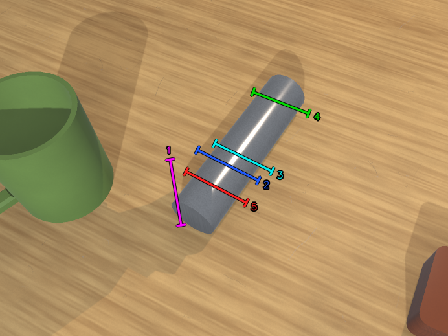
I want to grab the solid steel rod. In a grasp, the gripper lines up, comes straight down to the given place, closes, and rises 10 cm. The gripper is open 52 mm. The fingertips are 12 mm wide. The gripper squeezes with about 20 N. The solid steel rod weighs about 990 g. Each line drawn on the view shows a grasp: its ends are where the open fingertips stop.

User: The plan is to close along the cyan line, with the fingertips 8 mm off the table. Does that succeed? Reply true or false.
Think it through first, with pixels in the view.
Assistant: Open fingertips: (214, 143) and (272, 171)
Way in: clear.
The fingers overlap it by 27 mm from their tips.
Width at the pads: 34 mm
Once gripped, the pads press on it head-on.
Weight: about 990 g
Center of mass: (243, 149), 1 mm horizontally from the middle of where it's gripped
The pads can hold that.
Answer: true
